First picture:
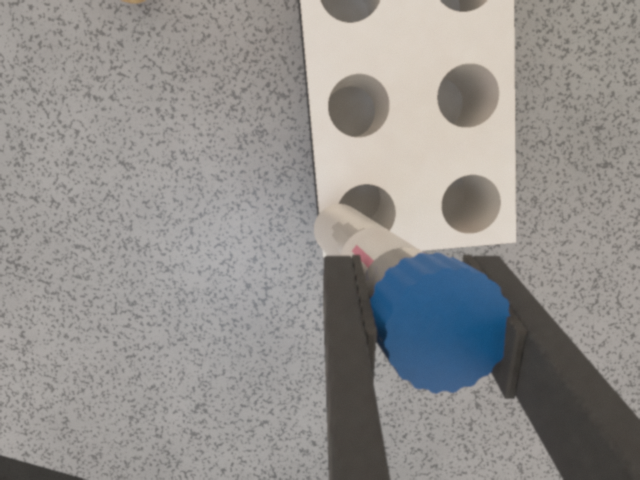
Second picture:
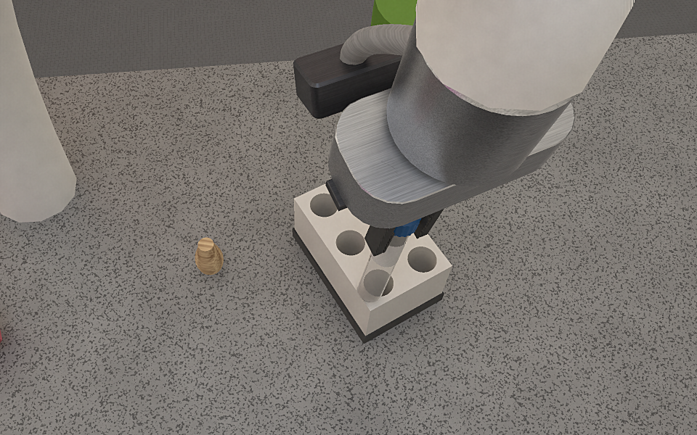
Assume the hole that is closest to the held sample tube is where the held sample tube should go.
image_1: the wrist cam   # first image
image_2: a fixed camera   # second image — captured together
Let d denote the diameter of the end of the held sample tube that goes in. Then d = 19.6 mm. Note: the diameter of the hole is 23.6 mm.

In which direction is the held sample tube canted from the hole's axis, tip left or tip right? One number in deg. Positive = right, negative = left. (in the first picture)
-8
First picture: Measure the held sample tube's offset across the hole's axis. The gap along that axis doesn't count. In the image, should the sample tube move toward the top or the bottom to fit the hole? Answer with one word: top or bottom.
top
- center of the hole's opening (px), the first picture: (366, 213)
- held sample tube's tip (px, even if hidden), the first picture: (338, 228)
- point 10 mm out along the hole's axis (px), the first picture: (368, 217)
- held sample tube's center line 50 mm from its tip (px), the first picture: (370, 259)
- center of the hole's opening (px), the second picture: (378, 282)
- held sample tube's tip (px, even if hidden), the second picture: (369, 291)
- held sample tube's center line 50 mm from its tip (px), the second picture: (384, 257)
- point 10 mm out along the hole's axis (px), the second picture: (379, 276)
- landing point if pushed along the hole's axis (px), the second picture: (368, 293)
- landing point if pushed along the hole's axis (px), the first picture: (337, 226)
